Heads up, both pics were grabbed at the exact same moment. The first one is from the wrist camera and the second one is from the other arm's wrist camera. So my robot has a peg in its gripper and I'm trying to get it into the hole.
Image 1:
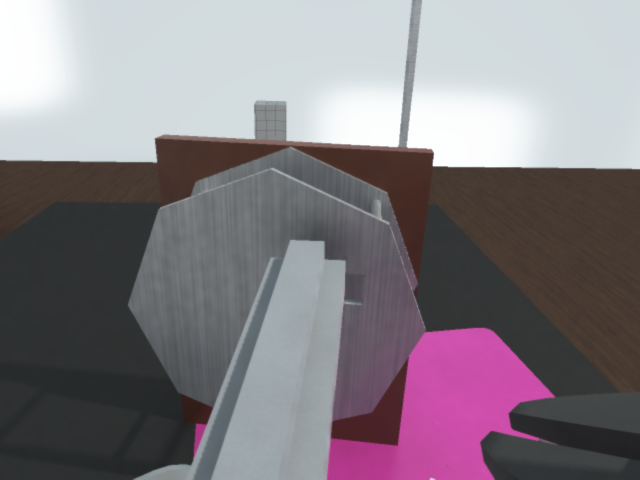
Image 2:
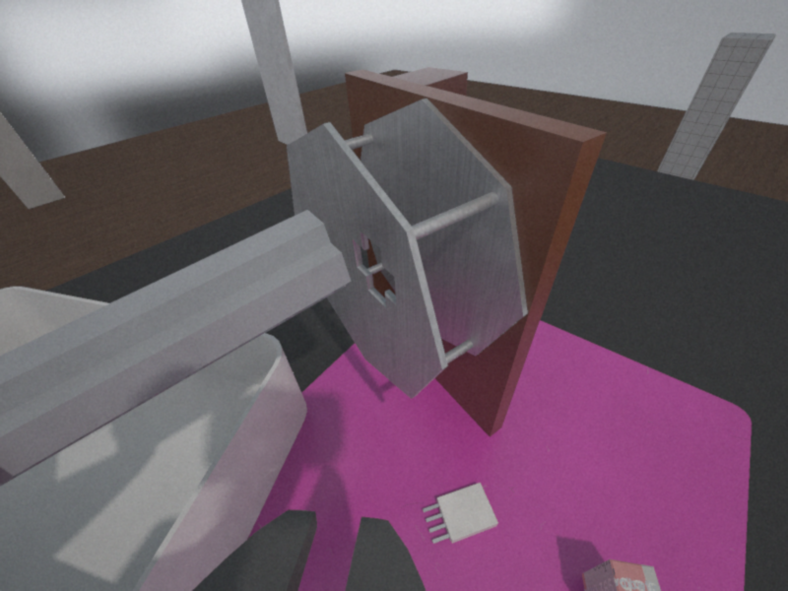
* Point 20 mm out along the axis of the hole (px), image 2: (331, 291)
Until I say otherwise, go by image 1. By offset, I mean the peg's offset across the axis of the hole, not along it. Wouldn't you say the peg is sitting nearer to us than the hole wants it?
Yes
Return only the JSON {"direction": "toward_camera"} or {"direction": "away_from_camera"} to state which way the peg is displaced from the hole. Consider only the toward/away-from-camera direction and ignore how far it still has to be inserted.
{"direction": "toward_camera"}
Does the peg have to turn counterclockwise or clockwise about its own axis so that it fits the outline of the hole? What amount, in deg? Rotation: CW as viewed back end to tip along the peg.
2 deg clockwise
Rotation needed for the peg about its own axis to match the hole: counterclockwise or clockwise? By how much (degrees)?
2 deg clockwise
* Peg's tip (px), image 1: (308, 273)
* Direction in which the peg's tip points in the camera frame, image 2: [0.80, -0.50, 0.32]
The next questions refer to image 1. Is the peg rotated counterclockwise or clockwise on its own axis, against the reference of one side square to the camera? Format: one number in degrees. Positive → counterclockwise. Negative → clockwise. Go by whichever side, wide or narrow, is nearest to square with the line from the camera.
12
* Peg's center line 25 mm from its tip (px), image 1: (299, 310)
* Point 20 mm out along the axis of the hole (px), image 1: (323, 310)
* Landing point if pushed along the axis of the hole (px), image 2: (361, 235)
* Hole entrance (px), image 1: (328, 287)
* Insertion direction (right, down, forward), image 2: [0.82, -0.42, 0.39]
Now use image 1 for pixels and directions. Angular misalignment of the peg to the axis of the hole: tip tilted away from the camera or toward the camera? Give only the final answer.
Toward
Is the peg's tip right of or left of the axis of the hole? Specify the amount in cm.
0.96 cm left
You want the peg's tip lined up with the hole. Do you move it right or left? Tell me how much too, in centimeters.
0.96 cm right
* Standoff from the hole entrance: 1.52 cm
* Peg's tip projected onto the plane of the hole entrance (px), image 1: (312, 257)
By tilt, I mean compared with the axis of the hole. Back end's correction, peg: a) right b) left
b
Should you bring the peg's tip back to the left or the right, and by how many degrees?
The right, 2°
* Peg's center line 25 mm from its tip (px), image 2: (268, 281)
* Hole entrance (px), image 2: (373, 271)
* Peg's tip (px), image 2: (327, 249)
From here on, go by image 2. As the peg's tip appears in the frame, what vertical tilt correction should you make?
Tip tilted down
